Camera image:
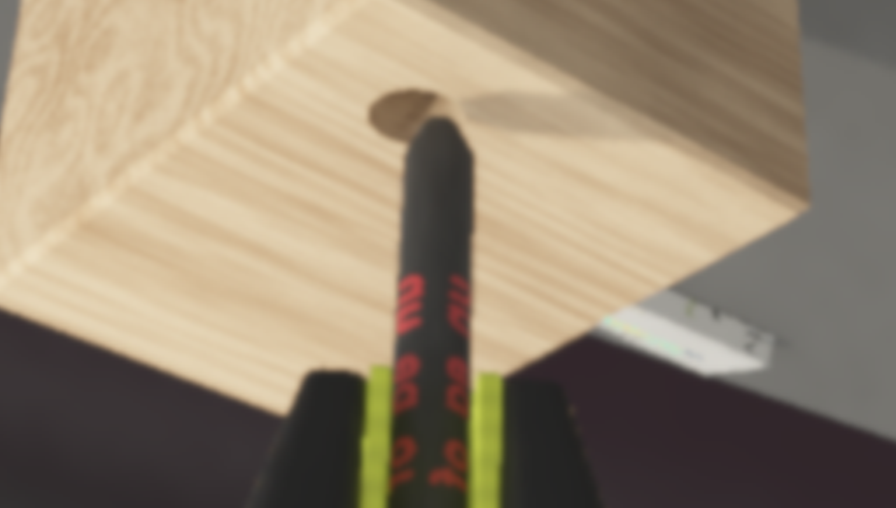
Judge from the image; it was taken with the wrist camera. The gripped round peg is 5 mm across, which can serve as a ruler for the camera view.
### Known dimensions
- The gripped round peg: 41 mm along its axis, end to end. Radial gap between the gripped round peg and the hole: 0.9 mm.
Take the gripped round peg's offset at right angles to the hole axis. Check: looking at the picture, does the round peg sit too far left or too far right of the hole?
Too far right

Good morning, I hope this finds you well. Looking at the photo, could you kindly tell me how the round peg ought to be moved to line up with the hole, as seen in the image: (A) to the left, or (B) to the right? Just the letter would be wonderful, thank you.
A

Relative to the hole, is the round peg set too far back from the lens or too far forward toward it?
Too far forward toward the lens, 1.6 mm.

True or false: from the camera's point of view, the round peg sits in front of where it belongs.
True

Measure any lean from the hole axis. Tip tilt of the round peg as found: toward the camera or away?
As found, the tip is tilted 10° away from the camera.

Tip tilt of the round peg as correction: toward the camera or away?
As correction, the tip should be tilted 10° toward the camera.
